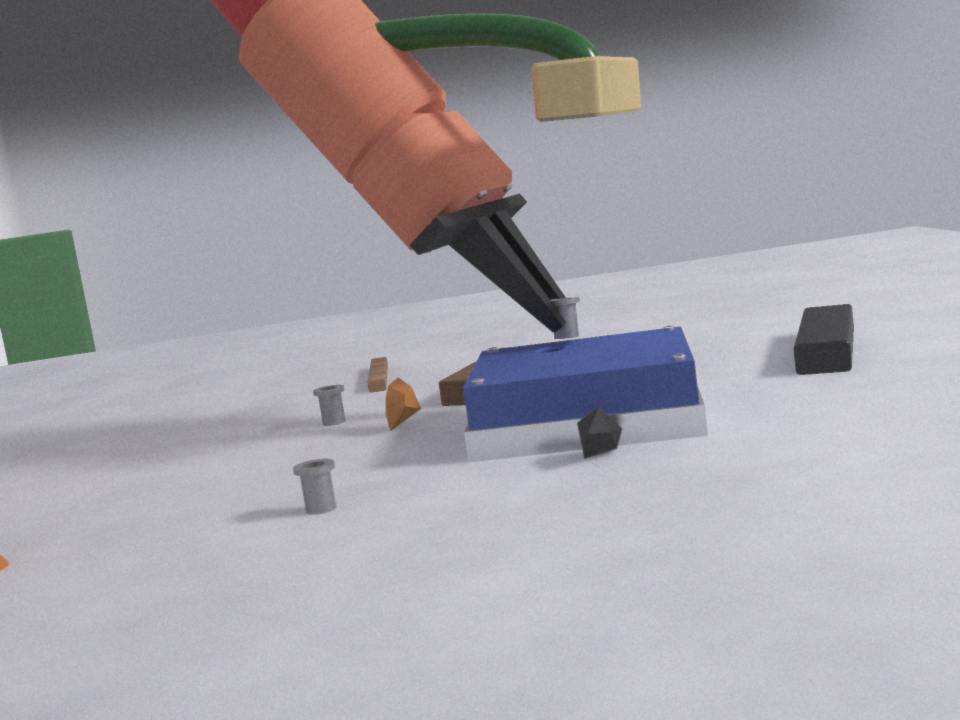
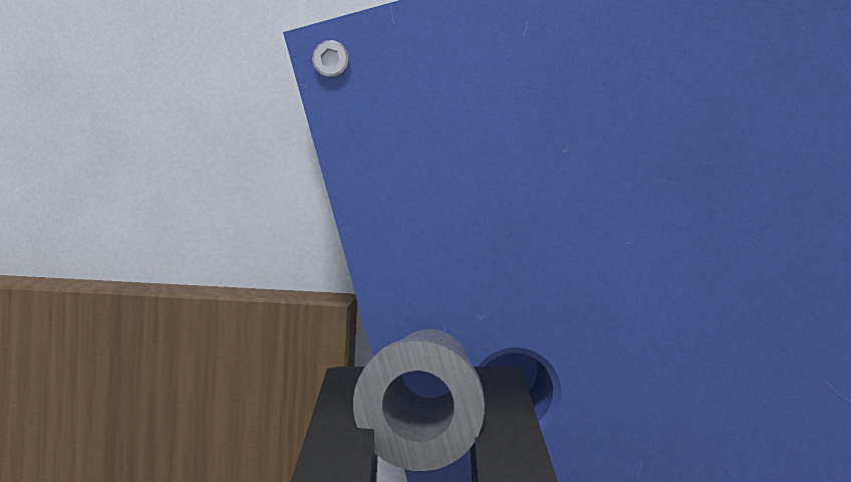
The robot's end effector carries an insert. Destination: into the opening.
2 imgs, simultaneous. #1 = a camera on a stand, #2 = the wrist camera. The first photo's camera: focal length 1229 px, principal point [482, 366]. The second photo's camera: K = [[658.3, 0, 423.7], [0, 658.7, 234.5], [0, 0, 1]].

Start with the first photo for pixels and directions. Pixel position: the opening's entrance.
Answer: [550, 349]
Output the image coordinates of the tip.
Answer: [566, 337]
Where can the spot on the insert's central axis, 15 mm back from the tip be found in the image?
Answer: [563, 303]
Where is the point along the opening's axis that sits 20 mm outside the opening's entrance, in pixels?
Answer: [544, 304]
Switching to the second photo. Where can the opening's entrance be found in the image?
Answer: [515, 393]
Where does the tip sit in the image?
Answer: [429, 368]
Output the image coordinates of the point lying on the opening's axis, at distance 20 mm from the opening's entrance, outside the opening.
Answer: [539, 444]
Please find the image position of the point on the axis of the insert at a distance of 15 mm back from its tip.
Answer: [419, 401]
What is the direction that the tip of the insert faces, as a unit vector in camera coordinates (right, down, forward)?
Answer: [0.09, -0.05, 0.99]
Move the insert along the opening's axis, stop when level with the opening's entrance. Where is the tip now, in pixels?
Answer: [429, 364]
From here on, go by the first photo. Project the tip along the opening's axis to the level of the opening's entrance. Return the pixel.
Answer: [567, 343]
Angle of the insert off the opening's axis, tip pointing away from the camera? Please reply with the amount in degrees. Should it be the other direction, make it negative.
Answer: -5
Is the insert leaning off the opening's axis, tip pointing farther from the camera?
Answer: no
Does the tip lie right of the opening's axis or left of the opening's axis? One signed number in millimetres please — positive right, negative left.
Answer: 8
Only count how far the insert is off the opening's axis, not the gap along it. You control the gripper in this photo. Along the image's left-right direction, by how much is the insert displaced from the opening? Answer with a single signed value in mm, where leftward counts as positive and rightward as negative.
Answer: -8 mm
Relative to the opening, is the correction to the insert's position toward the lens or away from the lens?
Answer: Toward the lens
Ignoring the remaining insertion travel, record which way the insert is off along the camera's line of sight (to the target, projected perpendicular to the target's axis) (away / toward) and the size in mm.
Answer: Away, 10 mm
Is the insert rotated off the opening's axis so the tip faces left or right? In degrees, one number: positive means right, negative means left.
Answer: -1
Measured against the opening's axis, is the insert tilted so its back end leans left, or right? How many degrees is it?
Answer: right, 1°
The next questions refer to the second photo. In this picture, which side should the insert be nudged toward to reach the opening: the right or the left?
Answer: It should be nudged toward the right.
